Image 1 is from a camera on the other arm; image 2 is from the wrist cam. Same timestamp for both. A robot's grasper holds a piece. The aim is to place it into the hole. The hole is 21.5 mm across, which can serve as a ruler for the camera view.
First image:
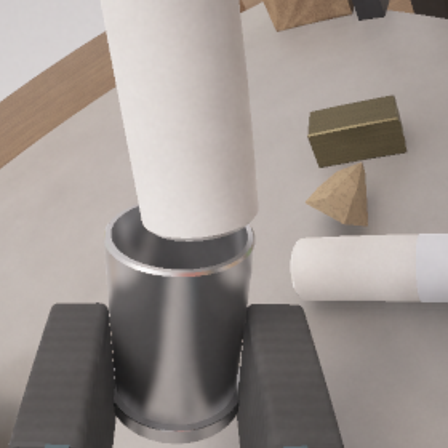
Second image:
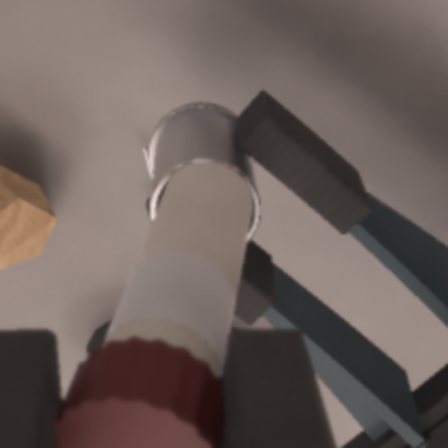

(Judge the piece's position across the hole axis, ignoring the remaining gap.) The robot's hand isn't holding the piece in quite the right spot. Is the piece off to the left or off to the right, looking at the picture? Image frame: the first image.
It's off to the right.
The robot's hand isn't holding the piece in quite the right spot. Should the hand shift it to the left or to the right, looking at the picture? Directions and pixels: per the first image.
It should shift it to the left.
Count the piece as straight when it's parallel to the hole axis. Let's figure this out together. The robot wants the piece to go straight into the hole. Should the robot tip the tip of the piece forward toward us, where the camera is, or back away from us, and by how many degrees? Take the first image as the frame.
Back away from us, 5 degrees.
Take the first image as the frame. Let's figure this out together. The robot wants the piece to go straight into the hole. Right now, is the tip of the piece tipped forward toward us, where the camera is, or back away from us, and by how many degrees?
Forward toward us, 5 degrees.
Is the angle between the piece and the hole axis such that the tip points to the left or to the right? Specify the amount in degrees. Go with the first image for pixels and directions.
9 degrees right
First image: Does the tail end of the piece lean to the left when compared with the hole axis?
Yes
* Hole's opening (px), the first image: x=179, y=230
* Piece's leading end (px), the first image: x=200, y=217
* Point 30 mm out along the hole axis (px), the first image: x=183, y=41
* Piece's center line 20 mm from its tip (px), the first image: x=184, y=94
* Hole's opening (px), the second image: x=205, y=211
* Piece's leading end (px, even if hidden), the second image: x=209, y=199
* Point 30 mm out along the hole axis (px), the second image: x=209, y=284
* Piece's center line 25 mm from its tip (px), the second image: x=190, y=264
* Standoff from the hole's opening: 0.0016 m
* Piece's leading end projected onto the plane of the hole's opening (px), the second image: x=208, y=196
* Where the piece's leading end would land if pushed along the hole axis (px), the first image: x=200, y=225
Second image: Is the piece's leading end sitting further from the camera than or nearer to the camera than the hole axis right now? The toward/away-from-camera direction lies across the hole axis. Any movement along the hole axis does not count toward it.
Nearer
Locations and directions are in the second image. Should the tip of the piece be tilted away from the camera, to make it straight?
Yes
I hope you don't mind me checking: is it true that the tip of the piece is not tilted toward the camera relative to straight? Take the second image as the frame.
No
